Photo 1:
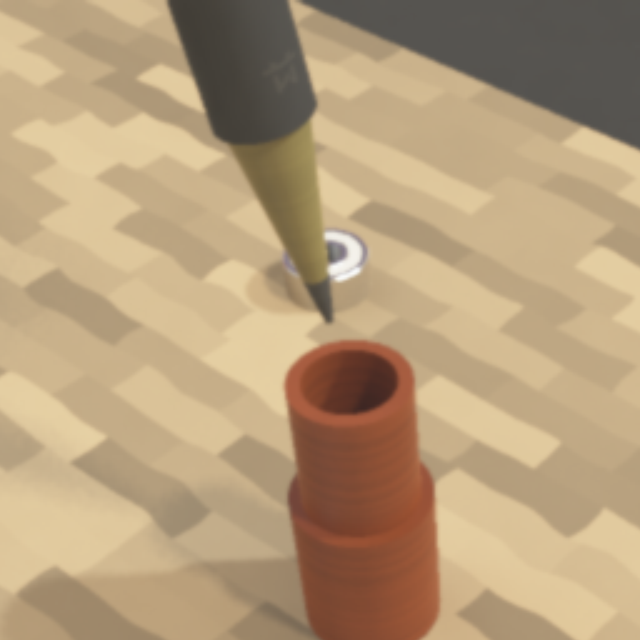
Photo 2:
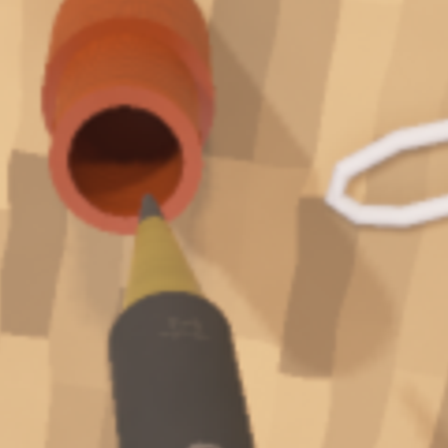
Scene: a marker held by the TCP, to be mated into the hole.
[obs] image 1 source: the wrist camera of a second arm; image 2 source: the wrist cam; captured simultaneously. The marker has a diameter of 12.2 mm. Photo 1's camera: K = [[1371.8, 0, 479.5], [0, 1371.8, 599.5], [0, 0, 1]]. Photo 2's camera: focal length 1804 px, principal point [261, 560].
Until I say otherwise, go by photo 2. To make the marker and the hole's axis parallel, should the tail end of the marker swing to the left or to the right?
Left
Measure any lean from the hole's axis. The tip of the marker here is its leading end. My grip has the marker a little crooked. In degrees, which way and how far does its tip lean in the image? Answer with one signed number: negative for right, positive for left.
4.7°
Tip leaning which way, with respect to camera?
Toward the camera.
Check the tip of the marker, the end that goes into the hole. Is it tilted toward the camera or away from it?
Toward the camera
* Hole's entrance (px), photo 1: [349, 381]
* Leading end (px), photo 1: [329, 321]
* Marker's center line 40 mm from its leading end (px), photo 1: [233, 17]
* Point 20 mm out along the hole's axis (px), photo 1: [335, 257]
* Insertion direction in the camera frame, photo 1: [0.01, 0.64, 0.77]
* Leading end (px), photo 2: [148, 199]
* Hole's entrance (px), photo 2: [125, 162]
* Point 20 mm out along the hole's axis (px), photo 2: [123, 227]
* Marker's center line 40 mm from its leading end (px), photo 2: [181, 411]
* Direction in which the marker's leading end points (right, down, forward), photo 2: [-0.12, -0.64, 0.76]
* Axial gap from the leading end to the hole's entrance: 12.0 mm
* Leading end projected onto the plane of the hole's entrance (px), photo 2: [148, 161]
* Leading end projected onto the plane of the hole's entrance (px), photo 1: [338, 392]
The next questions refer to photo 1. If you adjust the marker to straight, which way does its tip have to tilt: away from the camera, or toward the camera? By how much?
Away from the camera, 2.1 degrees
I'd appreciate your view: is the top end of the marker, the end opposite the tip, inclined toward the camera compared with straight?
No
